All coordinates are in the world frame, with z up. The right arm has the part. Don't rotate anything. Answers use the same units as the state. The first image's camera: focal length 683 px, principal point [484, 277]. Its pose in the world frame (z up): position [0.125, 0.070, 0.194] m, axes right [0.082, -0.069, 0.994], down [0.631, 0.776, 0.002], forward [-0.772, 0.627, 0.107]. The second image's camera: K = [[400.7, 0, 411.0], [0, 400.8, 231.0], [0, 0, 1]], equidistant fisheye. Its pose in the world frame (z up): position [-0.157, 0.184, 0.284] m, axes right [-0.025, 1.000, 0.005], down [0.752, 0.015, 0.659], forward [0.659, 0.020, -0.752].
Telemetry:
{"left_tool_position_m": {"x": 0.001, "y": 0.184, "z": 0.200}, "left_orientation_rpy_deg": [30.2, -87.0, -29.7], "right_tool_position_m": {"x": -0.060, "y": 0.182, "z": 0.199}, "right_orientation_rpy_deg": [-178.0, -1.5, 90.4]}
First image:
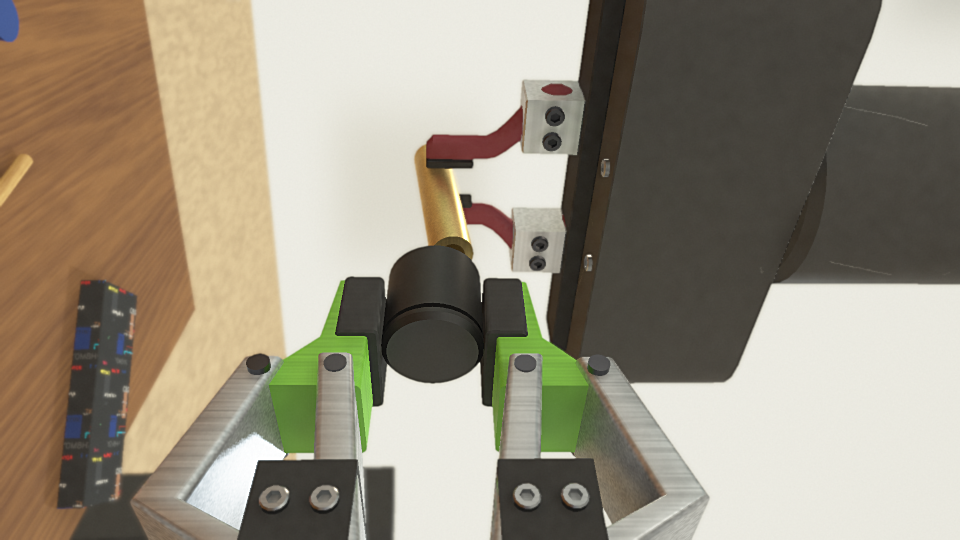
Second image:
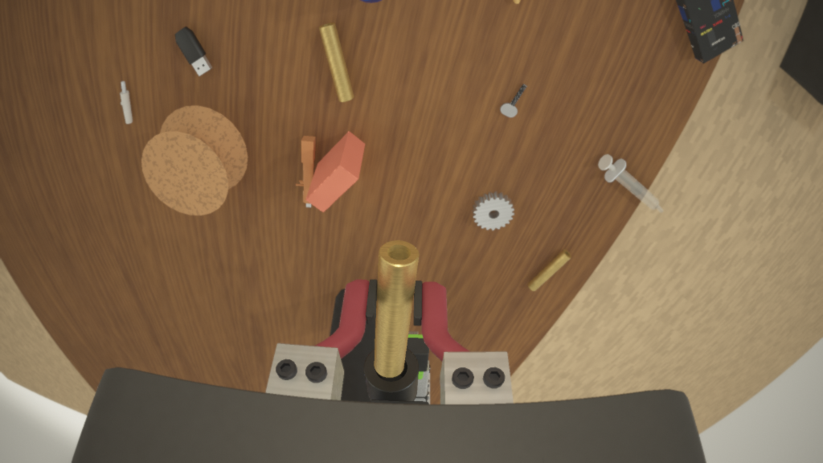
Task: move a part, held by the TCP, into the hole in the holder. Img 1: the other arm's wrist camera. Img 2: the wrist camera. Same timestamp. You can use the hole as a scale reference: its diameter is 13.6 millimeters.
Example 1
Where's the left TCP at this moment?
{"x": 0.001, "y": 0.184, "z": 0.200}

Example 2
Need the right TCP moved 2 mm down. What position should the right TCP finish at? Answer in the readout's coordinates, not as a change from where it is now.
{"x": -0.060, "y": 0.182, "z": 0.197}

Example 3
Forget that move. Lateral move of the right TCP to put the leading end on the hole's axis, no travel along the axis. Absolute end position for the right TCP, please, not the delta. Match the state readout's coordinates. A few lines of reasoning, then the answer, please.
Now at {"x": -0.060, "y": 0.182, "z": 0.199}
Move by {"x": 0.000, "y": 0.000, "z": -0.004}
x: -0.060 + 0.000 = -0.060
y: 0.182 + 0.000 = 0.182
z: 0.199 - 0.004 = 0.195
=> {"x": -0.060, "y": 0.182, "z": 0.195}
